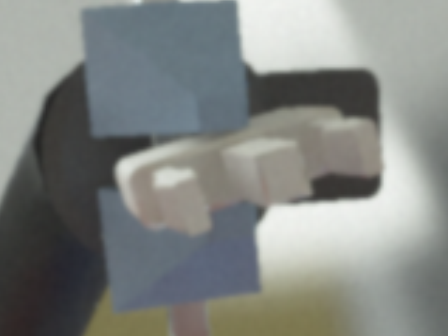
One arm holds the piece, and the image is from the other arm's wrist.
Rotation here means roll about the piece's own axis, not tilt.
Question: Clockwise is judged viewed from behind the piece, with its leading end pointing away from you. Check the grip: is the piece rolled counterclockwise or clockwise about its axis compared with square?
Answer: Clockwise

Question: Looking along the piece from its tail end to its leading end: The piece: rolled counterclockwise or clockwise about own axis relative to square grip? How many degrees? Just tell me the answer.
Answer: Clockwise, 12°

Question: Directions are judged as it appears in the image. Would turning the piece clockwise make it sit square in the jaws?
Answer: Yes

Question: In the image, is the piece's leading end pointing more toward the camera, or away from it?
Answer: Toward
